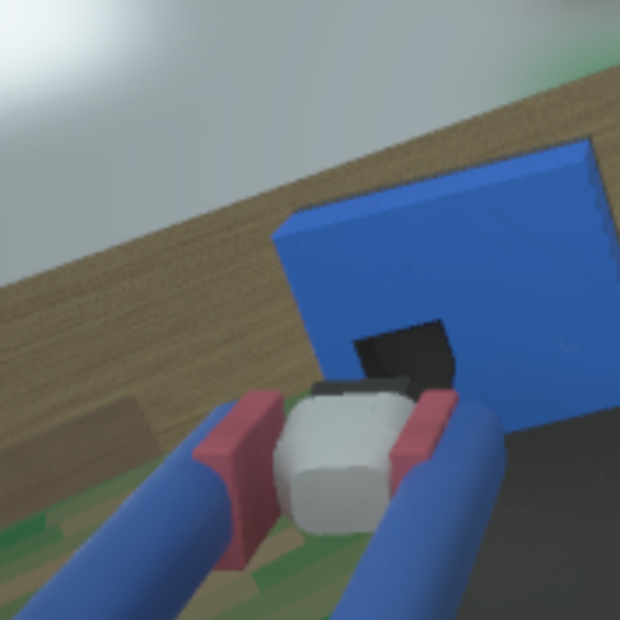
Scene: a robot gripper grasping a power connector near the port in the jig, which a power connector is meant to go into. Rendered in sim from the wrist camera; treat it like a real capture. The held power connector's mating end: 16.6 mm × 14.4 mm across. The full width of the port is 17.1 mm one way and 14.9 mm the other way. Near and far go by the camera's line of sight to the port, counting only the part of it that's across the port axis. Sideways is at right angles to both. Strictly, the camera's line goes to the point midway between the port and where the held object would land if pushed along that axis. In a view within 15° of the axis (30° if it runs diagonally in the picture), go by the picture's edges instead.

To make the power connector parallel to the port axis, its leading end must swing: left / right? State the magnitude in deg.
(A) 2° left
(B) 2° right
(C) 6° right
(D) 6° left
C

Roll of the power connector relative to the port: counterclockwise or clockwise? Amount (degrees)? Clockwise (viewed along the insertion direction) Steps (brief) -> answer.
Across its leading end, its midline runs from (319, 415) to (413, 410)
Matched to the port, that would run from (322, 425) to (411, 401)
So it's rolled about 14° clockwise
So: clockwise, 14°

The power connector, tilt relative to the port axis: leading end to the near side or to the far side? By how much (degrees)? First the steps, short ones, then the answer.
Leading end at (366, 413)
20 mm back along its center line: (347, 478)
If it were straight, that would be at (338, 470)
The difference has a component of 4.6 px to the far side
At about 5.41 px/mm, that's 4.6 / 5.41 = 0.9 mm
Its rear end leans asin(0.9 / 20) = 3° that way, so its leading end points to the near side
So: near side, 3°

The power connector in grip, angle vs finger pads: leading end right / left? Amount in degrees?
left, 6°
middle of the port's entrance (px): (409, 366)
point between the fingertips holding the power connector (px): (357, 446)
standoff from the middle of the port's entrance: 25.7 mm
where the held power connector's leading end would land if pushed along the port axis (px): (396, 353)
